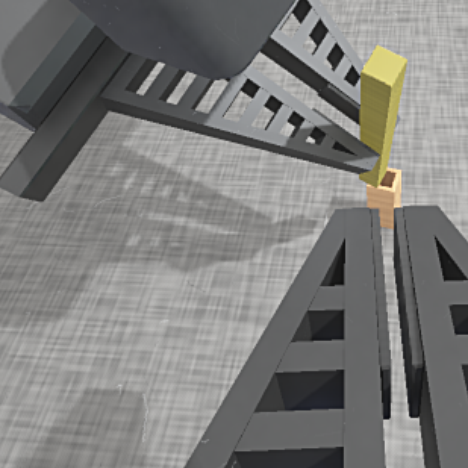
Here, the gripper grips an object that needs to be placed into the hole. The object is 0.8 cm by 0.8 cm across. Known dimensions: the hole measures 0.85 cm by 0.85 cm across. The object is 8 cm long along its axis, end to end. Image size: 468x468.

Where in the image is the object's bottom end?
(372, 175)
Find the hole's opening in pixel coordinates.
(384, 177)
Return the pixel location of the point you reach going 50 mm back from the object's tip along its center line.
(378, 120)
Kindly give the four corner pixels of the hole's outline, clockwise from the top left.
(377, 168), (396, 172), (391, 187), (371, 183)
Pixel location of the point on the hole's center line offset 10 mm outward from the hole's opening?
(384, 161)
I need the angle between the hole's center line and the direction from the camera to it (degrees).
39 deg
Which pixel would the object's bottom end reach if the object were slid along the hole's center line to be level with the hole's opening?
(373, 196)
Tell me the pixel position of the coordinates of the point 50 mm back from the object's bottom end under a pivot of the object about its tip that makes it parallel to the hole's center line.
(368, 69)
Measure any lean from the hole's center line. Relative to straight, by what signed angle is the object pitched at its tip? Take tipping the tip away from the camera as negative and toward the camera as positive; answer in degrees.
-21°
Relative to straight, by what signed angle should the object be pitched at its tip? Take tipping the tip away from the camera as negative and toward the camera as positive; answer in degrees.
+21°
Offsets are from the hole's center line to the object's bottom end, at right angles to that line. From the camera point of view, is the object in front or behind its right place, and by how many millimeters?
In front, 9.8 mm
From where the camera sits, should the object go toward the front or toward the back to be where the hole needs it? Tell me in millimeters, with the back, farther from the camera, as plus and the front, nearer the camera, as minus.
+9.8 mm
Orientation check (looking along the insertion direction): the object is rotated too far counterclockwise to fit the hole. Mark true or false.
False
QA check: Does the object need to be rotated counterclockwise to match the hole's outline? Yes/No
Yes
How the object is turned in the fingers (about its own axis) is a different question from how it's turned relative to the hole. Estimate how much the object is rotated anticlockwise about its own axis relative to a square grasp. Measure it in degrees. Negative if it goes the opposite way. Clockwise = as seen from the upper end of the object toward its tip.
0
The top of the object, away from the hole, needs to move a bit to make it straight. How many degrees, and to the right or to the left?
3° to the left
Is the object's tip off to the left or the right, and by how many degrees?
The left, 3°
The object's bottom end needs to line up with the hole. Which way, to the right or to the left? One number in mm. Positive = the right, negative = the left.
4.6
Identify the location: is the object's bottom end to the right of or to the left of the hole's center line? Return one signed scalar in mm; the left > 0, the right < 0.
4.6
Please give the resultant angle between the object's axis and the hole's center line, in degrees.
21 deg
